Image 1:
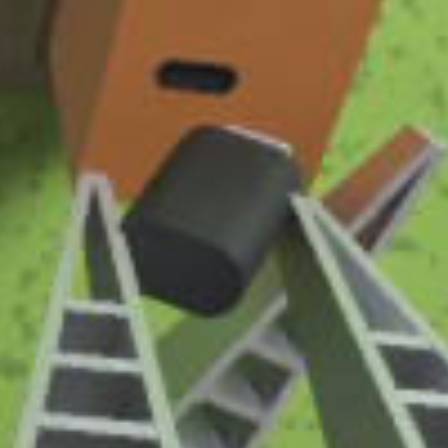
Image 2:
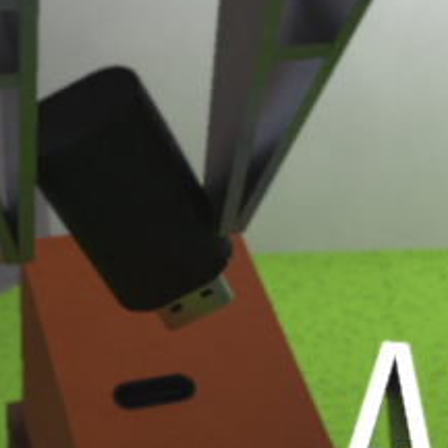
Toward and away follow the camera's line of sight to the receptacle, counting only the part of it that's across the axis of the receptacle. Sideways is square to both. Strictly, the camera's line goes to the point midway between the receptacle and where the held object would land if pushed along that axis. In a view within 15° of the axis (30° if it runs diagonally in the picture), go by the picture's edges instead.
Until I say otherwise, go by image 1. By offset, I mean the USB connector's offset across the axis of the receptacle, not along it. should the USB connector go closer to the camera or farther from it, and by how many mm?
closer to the camera, 2 mm

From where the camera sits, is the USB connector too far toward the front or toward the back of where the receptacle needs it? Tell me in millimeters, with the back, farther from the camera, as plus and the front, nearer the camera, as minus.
+2 mm

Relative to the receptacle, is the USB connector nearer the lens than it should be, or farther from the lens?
Farther

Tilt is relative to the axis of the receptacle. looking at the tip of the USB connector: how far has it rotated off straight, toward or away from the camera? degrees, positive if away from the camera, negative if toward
+19°

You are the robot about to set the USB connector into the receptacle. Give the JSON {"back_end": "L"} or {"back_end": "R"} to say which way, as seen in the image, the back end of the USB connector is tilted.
{"back_end": "L"}

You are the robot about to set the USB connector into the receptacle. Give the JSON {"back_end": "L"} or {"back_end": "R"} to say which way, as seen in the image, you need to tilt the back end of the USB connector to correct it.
{"back_end": "R"}

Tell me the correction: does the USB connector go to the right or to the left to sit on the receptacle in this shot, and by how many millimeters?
To the left, 4 millimeters

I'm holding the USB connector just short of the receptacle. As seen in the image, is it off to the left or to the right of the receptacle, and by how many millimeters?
To the right, 4 mm

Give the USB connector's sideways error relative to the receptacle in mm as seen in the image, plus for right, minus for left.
+4 mm
